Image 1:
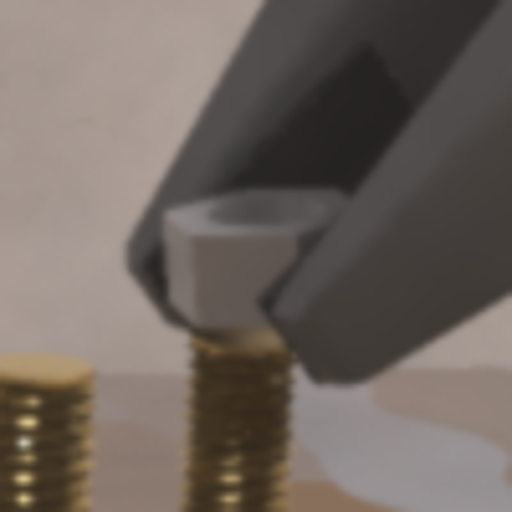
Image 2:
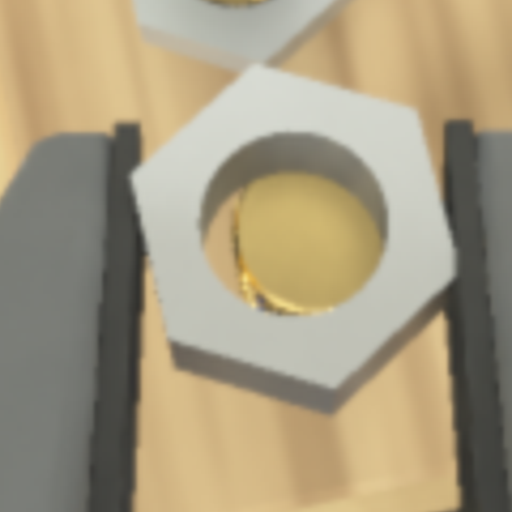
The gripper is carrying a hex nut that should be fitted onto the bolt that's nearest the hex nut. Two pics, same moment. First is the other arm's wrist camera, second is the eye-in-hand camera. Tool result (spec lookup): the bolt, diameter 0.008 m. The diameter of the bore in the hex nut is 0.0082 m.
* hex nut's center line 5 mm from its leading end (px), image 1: (267, 237)
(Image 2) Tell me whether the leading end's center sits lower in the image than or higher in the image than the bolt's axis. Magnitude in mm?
lower, 2 mm
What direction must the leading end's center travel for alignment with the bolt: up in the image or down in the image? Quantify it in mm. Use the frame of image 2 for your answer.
up, 2 mm
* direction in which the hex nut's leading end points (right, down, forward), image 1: [0.07, 0.98, 0.18]
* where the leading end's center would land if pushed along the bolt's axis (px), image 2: (292, 263)
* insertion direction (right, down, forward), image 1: [-0.06, 0.99, 0.10]
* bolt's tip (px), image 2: (315, 230)
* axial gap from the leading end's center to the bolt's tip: 2 mm
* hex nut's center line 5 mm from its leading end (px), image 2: (293, 232)
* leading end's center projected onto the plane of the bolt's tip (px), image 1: (270, 338)
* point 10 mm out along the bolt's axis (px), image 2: (318, 209)
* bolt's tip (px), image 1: (243, 336)
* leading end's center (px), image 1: (272, 306)
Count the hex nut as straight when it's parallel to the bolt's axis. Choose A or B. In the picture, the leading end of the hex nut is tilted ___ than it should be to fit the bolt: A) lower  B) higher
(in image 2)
A
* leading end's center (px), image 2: (293, 259)
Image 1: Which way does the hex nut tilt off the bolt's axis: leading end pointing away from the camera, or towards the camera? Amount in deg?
away, 5°
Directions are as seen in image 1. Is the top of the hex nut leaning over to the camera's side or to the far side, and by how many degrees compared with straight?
To the camera's side, 5 degrees.
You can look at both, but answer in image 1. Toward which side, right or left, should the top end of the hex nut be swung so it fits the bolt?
right
